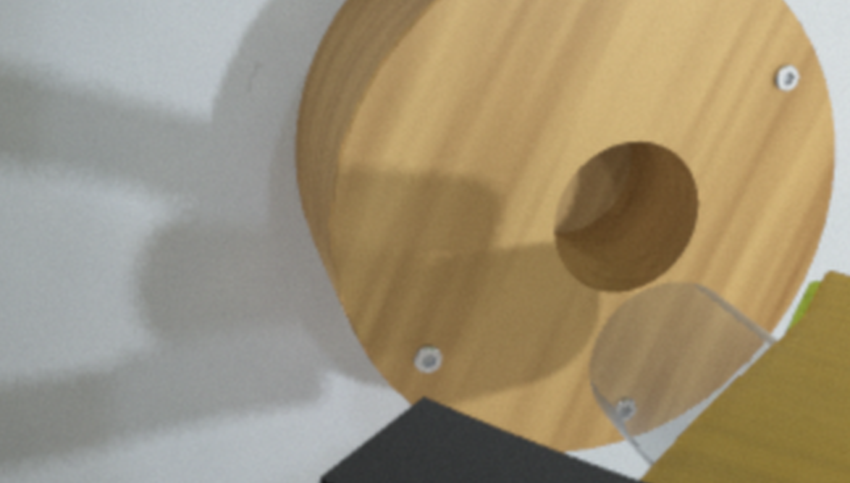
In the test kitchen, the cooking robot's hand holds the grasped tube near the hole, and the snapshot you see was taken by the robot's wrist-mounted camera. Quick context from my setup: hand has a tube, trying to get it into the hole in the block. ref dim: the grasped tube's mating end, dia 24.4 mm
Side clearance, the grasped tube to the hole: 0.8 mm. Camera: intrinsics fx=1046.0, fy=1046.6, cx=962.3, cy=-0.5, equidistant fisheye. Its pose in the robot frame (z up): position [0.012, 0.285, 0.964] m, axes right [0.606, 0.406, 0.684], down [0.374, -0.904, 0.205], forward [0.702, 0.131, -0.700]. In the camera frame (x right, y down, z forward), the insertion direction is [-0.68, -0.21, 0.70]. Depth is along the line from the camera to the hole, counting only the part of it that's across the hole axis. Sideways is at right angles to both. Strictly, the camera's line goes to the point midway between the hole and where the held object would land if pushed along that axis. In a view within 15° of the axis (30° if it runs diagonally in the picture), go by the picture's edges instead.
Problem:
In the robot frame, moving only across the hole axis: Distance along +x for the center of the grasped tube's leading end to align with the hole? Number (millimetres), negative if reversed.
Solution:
0.5
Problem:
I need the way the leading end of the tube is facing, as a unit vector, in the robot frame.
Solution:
[0.09, -0.04, -1.00]
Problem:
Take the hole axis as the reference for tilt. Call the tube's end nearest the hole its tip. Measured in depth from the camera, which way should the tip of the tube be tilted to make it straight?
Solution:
Toward the camera
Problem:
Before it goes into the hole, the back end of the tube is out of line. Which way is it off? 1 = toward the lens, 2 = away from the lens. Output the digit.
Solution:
1
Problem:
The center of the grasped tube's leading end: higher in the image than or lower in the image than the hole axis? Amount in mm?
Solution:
lower, 12.1 mm
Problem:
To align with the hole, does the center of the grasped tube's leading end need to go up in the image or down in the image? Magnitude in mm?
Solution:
up, 12.1 mm
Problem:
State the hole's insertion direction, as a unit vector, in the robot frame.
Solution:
[0.00, 0.00, -1.00]
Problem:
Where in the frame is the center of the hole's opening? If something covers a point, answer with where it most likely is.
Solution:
(628, 218)
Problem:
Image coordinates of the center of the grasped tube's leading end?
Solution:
(665, 357)
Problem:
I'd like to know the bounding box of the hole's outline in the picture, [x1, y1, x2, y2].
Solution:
[554, 141, 698, 292]
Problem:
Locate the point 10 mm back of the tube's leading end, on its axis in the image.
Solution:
(696, 387)
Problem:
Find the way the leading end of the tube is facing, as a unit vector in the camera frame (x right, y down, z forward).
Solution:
[-0.64, -0.13, 0.75]
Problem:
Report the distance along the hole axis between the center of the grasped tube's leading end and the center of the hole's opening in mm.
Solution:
23.6 mm
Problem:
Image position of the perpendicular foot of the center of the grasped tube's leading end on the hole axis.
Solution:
(702, 279)
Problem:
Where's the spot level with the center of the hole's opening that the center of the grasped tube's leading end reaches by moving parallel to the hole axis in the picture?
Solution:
(596, 289)
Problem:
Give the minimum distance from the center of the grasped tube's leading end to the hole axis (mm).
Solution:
12.9 mm
